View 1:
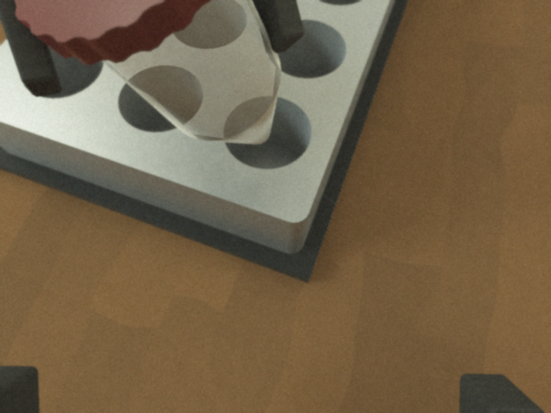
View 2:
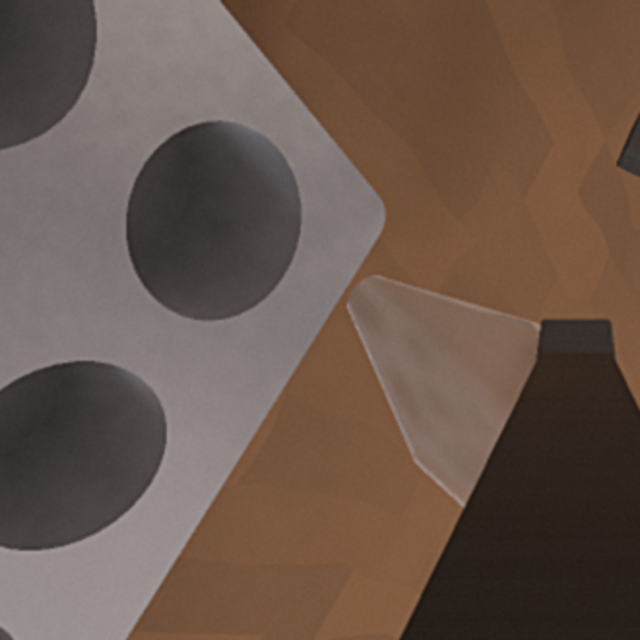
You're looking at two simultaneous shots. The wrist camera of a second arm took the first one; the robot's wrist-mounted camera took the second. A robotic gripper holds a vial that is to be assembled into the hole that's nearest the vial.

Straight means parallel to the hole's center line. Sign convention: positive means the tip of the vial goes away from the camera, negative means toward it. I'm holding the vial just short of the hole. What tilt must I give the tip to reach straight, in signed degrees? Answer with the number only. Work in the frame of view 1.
-7
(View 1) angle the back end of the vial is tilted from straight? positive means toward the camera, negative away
+7°
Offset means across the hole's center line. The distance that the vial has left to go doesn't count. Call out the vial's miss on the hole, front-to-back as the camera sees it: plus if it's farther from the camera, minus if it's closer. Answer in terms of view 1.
-13.0 mm
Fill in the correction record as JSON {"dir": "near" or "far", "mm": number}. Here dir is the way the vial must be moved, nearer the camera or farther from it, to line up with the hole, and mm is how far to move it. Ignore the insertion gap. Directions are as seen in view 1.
{"dir": "far", "mm": 13.0}
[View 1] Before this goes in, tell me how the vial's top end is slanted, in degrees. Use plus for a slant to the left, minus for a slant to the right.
+17°
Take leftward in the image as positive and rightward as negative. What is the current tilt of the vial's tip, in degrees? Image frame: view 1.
-17°
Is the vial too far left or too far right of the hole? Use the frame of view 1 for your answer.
left
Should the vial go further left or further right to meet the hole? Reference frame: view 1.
right
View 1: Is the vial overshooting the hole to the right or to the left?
left
